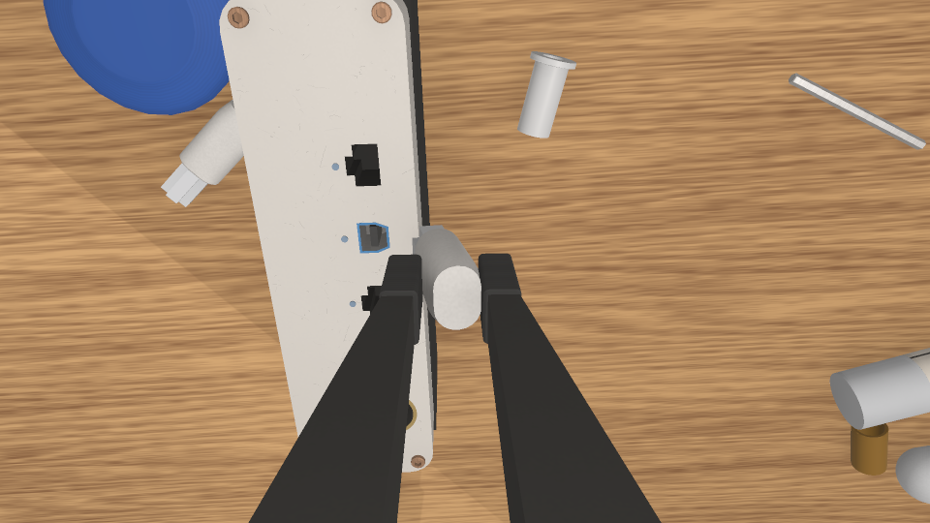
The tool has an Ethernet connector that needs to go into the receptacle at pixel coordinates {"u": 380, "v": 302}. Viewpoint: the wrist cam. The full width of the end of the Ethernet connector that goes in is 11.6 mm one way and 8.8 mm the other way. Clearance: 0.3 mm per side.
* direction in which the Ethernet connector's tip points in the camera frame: [-0.17, -0.28, 0.95]
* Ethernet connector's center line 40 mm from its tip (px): [453, 290]
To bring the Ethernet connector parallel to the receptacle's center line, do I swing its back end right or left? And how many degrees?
left, 7.2 degrees
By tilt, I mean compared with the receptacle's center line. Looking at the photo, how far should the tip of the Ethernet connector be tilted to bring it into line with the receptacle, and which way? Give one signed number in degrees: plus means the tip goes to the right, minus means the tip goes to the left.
7.2°
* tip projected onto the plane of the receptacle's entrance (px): [431, 240]
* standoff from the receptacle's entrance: 2.9 mm
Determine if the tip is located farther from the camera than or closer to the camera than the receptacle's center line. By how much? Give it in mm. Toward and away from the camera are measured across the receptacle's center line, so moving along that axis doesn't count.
closer, 23.3 mm
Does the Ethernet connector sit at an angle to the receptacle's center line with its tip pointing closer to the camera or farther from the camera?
farther
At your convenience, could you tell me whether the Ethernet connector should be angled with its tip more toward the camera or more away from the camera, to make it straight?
Toward
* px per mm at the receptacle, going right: 3.2
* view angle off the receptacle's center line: 31.2 degrees
